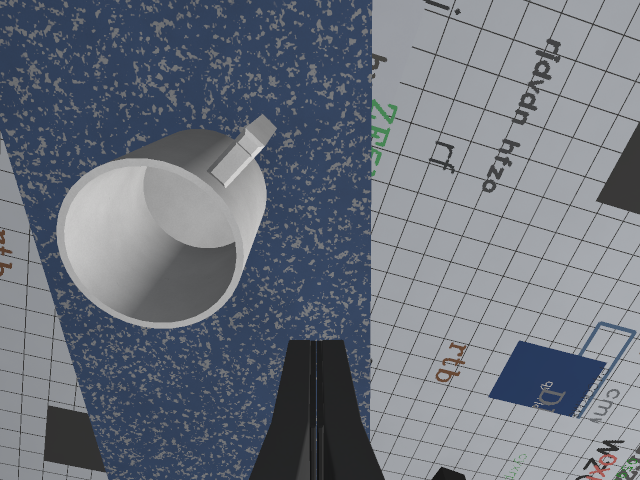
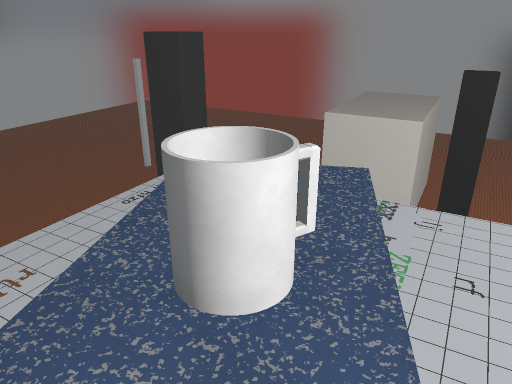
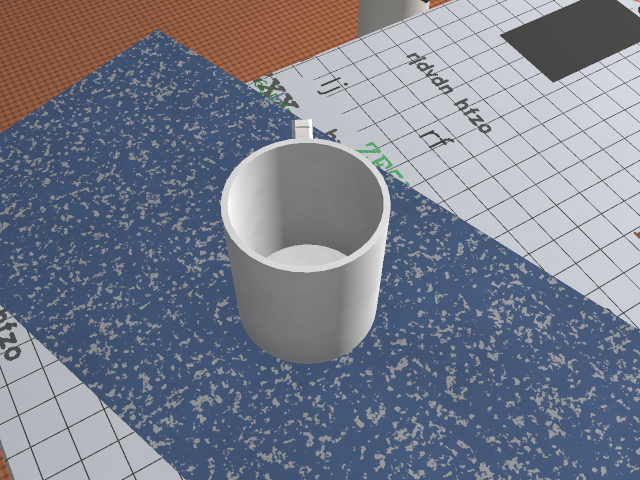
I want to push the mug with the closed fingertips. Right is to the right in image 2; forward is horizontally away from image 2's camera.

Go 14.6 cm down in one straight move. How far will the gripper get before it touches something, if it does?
All the way
